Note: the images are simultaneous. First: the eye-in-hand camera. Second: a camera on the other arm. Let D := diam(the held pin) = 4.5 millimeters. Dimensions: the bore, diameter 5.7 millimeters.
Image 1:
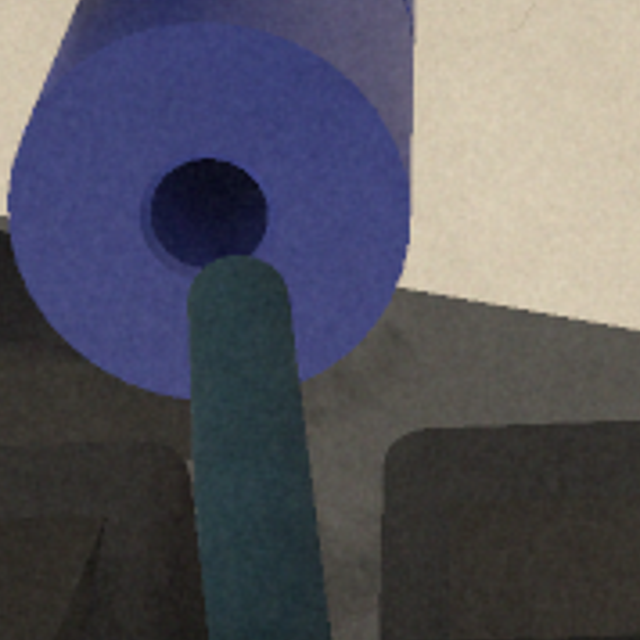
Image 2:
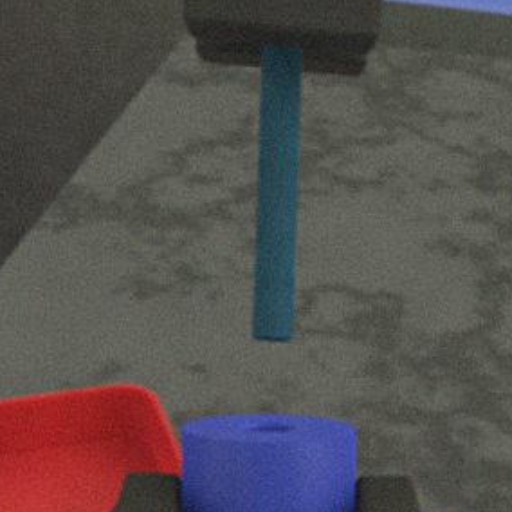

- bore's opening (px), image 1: (208, 218)
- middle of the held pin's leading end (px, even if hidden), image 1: (238, 298)
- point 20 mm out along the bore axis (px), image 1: (170, 396)
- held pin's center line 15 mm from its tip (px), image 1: (250, 452)
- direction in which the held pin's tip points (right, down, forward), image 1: [-0.03, -0.45, 0.89]
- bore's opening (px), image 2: (268, 426)
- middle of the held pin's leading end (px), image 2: (272, 341)
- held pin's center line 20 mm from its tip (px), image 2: (278, 162)
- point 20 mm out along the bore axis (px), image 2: (270, 244)
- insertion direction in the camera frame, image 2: [-0.01, 1.00, 0.08]
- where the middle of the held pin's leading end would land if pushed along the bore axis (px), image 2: (271, 424)
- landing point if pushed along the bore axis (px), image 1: (251, 221)

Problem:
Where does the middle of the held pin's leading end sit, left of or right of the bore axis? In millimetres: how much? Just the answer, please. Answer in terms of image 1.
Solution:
right, 2.0 mm

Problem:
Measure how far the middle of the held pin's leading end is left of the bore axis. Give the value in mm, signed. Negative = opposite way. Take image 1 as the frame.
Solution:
-2.0

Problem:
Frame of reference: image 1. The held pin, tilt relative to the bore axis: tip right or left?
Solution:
left

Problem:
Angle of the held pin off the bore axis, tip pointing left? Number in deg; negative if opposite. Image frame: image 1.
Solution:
6

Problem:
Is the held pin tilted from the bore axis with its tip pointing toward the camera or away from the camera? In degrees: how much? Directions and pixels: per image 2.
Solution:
toward, 6 degrees

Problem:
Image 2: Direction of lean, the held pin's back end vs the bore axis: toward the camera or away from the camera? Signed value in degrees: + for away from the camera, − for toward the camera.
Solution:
6
